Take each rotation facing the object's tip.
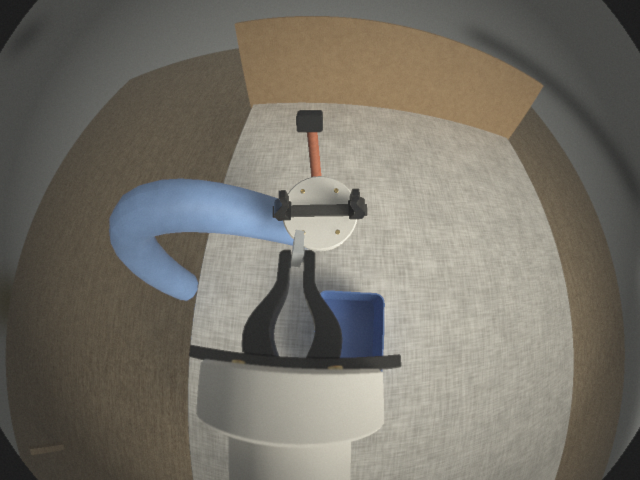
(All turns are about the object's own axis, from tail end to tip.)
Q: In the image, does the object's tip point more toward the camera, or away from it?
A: away
